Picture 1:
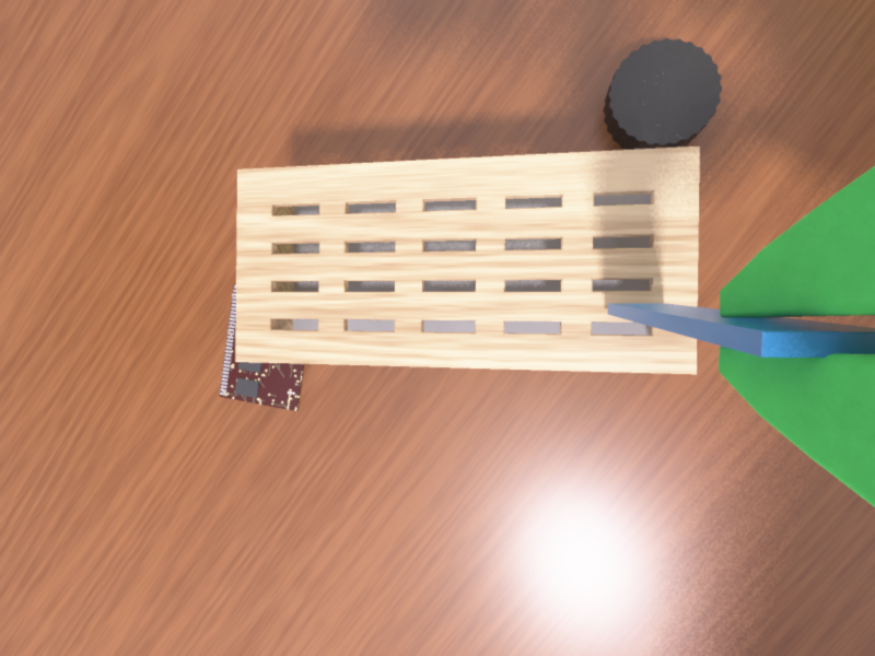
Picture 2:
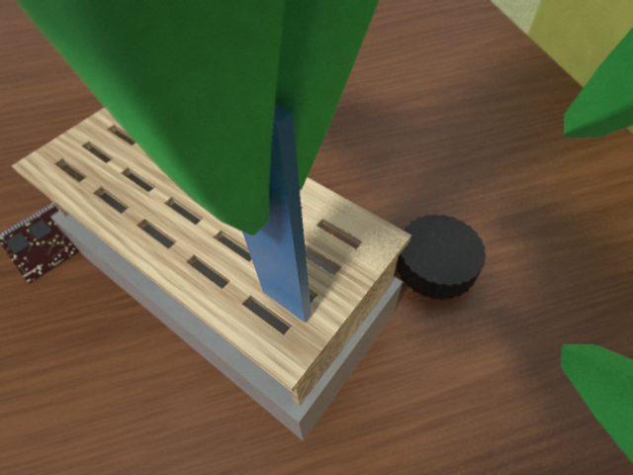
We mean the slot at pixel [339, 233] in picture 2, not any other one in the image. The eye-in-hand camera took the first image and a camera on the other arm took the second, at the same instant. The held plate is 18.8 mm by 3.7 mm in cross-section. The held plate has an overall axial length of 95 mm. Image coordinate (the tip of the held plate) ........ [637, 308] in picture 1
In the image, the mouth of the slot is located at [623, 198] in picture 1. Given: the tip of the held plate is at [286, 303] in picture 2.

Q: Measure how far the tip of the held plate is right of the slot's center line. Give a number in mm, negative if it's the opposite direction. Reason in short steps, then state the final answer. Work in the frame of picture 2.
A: Leading end at [286, 303], slot at [339, 233]
Gap along the axis ≈ 3.0 mm
Pushed straight in, it lands at [287, 307]
Its miss has a component of 54.8 px left
Scale that way ≈ 2.64 px/mm
Offset = 54.8 / 2.64 = 20.8 mm
So: -20.8
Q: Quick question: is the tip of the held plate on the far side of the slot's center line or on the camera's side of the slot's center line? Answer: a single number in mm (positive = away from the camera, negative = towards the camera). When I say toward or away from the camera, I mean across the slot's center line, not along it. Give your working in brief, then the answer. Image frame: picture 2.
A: Picture 2: leading end at [286, 303], slot at [339, 233]
Picture 1: leading end at [637, 308], slot at [623, 198]
Let g be the gap along the axis, d the offset away from picture 2's camera, and s the offset to the right in picture 2
s ≈ -20.8 mm
In picture 2 it looks -25.4 mm out along the axis: 0.58 g + 0.81 d + 0.08 s = -25.4
In picture 1 it looks 25.5 mm across the axis (right is positive): -0.97 d + 0.24 s = 25.5
Solving: g = 3.0 mm, d = -31.4 mm
So: -31.4
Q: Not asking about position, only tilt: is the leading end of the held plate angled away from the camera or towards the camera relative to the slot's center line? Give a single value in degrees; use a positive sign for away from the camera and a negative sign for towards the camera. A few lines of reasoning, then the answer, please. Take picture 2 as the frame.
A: Leading end at [286, 303]
50 mm back along its center line: [270, 233]
If it were straight, that would be at [271, 215]
The difference has a component of 17.3 px towards the camera
At about 3.15 px/mm, that's 17.3 / 3.15 = 5.5 mm
Its upper end leans asin(5.5 / 50) = 6° that way, so its leading end points away from the camera
So: +6
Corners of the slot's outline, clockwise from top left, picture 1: [593, 192], [654, 190], [654, 203], [593, 205]
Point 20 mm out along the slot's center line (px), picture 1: [636, 181]
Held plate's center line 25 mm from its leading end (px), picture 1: [662, 313]
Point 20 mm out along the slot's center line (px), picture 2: [340, 200]
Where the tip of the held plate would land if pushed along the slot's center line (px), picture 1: [635, 309]
